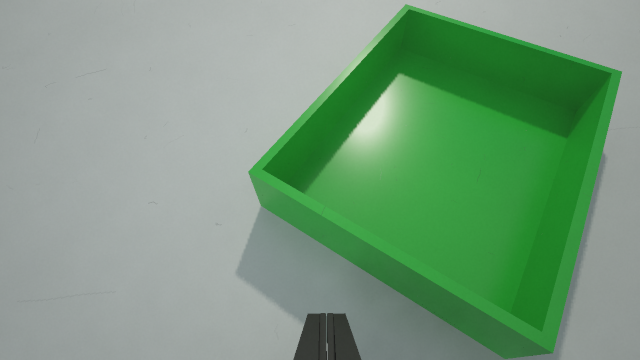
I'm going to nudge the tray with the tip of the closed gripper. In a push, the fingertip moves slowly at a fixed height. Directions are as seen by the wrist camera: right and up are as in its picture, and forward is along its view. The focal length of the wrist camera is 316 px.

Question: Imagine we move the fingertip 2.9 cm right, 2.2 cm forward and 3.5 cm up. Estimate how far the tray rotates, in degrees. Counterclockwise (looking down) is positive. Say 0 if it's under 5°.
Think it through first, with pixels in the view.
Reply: The push goes from (326, 325) to (397, 214).
In the view, it goes mostly up.
The center of mass is at (439, 145). Projected to the push's height, it's at (445, 132).
The push's line passes through the center of mass.
Pushing up, through the center of mass, slides it with almost no turn.
Answer: 0

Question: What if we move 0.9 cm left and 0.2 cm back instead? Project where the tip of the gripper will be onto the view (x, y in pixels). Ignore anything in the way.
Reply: (298, 328)
